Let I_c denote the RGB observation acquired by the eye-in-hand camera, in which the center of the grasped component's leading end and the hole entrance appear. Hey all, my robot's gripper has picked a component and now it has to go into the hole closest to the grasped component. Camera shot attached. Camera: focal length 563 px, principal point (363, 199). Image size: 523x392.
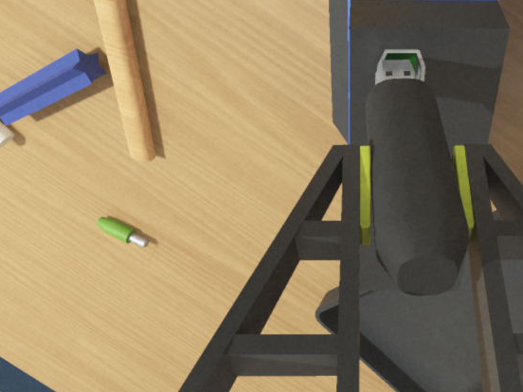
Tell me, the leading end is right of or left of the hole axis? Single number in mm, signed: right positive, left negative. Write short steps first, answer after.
Leading end at (395, 75), hole at (400, 70)
Gap along the axis ≈ 2.2 mm
Pushed straight in, it lands at (394, 70)
Its miss has a component of 6.3 px left
Scale that way ≈ 4.84 px/mm
Offset = 6.3 / 4.84 = 1.3 mm
Answer: -1.3

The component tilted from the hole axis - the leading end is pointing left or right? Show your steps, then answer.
Leading end at (395, 75)
50 mm back along its center line: (423, 255)
If it were straight, that would be at (409, 256)
The difference has a component of 14.2 px right
At about 7.28 px/mm, that's 14.2 / 7.28 = 2.0 mm
Its tail end leans asin(2.0 / 50) = 2° that way, so its leading end points left
Answer: left

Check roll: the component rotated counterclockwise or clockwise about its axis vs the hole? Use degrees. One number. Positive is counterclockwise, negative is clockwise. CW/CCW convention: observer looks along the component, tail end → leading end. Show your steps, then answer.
Across its leading end, its midline runs from (375, 76) to (414, 75)
Matched to the hole, that would run from (375, 75) to (414, 75)
So it's rolled about 1° counterclockwise
Answer: 1
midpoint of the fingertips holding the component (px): (410, 155)
